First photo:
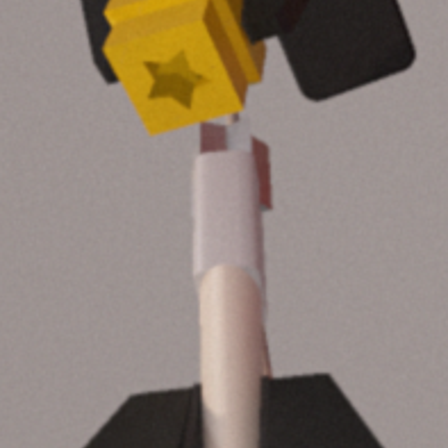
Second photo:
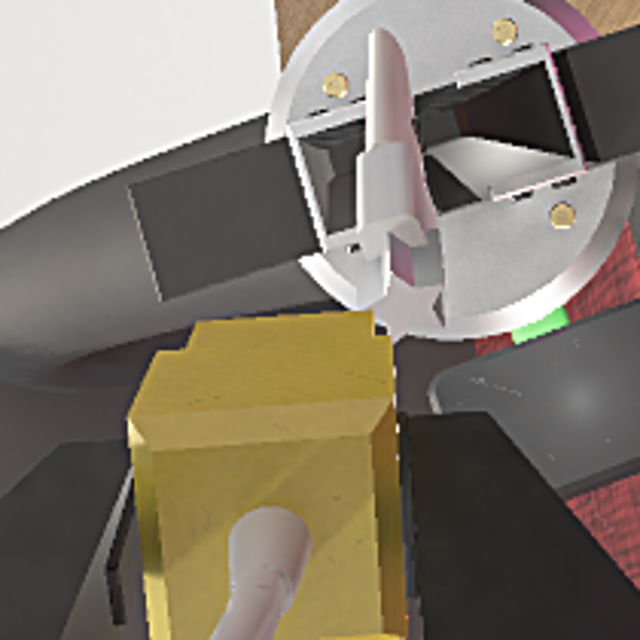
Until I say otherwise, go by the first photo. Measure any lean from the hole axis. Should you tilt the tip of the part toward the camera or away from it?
away

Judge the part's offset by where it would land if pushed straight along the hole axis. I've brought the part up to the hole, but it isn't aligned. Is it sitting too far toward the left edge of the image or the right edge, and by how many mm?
The right edge, 9.0 mm

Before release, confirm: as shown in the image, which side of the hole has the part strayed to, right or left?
Right

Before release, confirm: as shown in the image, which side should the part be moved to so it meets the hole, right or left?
Left

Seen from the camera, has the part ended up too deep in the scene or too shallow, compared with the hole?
Too shallow

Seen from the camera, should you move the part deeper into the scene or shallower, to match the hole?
Deeper

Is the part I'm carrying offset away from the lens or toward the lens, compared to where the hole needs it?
It's offset toward the lens.

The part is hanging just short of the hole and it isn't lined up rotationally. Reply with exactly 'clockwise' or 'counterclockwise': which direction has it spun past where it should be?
clockwise

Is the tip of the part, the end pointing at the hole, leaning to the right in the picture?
No

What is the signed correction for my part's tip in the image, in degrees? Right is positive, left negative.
10°
